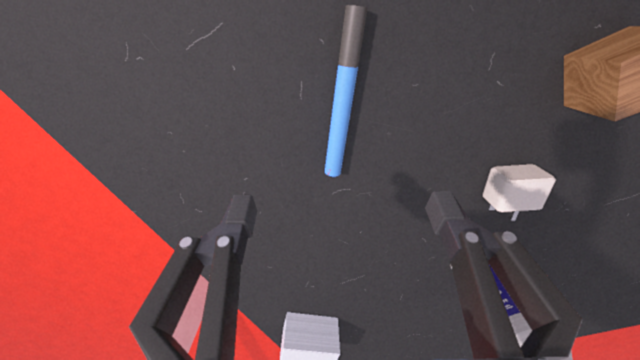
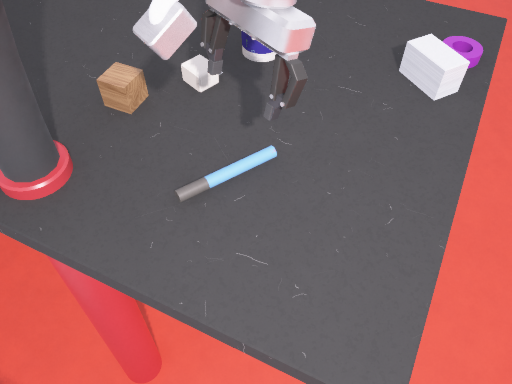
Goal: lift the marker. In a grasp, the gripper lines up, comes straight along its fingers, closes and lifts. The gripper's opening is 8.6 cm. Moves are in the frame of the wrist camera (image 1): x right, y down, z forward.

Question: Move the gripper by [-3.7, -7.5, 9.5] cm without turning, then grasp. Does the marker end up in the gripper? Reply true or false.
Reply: false

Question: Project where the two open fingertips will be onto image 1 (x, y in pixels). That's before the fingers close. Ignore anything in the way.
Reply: [241, 107] and [339, 105]

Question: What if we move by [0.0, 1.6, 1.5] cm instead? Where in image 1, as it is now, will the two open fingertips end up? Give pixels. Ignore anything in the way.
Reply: [262, 228] and [416, 225]

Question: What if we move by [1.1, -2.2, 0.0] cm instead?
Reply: [278, 159] and [450, 156]

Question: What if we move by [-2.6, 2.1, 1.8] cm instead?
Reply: [218, 236] and [368, 234]

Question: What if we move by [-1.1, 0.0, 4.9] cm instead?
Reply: [257, 196] and [381, 194]
